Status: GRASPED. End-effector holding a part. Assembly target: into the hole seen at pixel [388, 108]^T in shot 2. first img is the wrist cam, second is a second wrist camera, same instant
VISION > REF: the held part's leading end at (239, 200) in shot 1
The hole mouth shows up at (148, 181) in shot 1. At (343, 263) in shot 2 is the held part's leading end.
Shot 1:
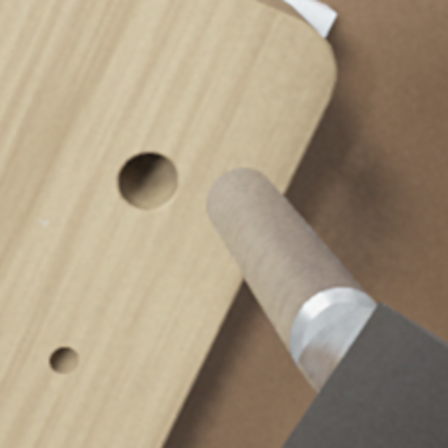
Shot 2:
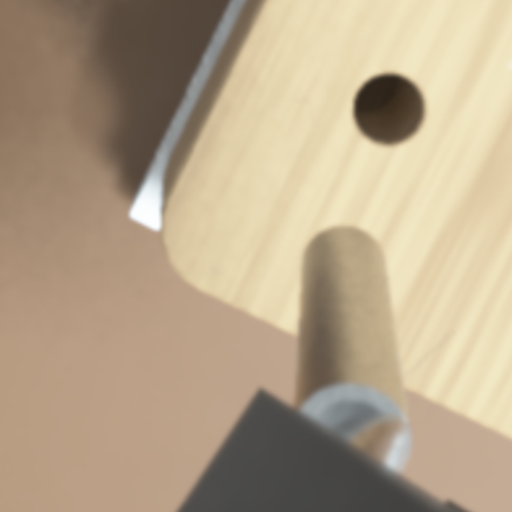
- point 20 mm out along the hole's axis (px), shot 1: (157, 243)
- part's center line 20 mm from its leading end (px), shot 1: (293, 274)
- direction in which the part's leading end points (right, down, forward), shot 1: [-0.28, -0.12, 0.95]
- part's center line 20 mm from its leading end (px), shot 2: (348, 359)
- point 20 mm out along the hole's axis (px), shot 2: (421, 149)
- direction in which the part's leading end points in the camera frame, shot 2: [0.12, -0.14, 0.98]
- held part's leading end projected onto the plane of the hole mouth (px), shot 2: (312, 181)
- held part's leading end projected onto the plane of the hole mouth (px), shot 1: (210, 118)

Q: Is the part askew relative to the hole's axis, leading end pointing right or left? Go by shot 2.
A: right

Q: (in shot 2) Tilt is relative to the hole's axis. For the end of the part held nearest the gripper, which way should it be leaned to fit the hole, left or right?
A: right

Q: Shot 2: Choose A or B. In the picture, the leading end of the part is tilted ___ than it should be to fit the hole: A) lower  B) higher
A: B

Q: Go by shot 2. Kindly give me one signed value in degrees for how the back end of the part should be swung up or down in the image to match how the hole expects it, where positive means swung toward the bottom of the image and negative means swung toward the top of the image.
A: -2°

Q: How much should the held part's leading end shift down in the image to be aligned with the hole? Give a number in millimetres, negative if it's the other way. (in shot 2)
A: -7.9
